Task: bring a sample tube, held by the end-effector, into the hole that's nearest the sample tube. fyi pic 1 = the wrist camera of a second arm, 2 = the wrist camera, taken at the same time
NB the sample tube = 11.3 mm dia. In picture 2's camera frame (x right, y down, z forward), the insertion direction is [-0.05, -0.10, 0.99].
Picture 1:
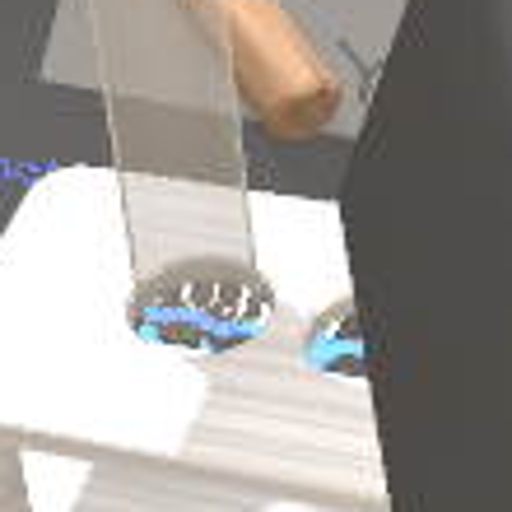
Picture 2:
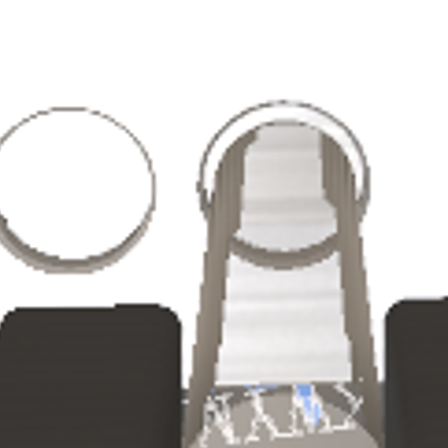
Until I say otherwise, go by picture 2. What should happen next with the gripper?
It's lined up and straight, so guide it straight in.
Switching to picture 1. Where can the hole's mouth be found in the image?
(199, 304)
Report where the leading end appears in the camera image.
(199, 303)
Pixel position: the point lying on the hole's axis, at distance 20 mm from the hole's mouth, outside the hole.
(178, 140)
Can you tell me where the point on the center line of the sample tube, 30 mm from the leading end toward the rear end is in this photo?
(163, 51)
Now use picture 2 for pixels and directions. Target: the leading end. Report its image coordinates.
(284, 186)
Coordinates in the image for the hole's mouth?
(284, 185)
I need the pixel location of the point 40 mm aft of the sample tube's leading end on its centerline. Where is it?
(283, 401)
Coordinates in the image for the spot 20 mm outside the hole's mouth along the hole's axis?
(282, 276)
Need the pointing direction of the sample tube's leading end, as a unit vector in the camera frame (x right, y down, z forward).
[-0.06, -0.10, 0.99]
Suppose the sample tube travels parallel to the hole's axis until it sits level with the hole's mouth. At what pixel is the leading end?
(284, 185)
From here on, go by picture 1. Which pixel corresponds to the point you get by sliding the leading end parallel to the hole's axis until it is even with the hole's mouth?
(199, 304)
